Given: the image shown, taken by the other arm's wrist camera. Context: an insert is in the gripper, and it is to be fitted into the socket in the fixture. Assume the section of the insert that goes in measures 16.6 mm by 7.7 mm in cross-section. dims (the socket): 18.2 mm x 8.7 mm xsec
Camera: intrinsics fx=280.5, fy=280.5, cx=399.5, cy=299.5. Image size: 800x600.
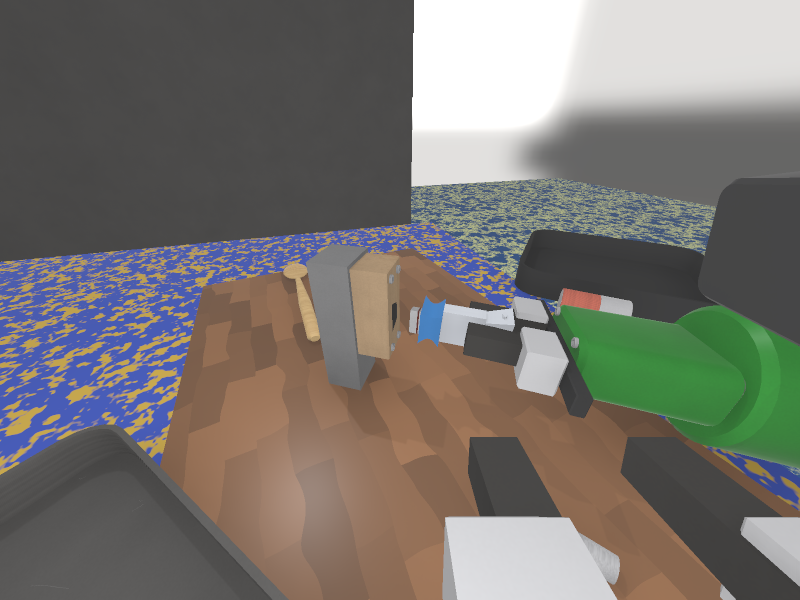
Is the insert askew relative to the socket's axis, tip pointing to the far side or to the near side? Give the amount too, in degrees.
3° to the near side
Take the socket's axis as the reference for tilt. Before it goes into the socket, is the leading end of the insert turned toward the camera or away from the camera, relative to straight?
toward
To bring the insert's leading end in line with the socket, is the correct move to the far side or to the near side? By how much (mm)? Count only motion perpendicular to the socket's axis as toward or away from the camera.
Can't tell exactly from this view: somewhere between 7.0 mm to the near side and 4.0 mm to the far side. I'd look again from closer, or from another side.
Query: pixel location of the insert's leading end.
(410, 317)
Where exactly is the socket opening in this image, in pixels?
(394, 314)
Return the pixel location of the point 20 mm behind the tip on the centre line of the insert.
(445, 323)
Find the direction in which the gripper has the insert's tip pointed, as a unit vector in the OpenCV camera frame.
[-0.97, -0.17, 0.18]
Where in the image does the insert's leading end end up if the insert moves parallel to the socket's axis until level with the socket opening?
(395, 314)
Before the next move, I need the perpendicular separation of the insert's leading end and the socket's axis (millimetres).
2.8
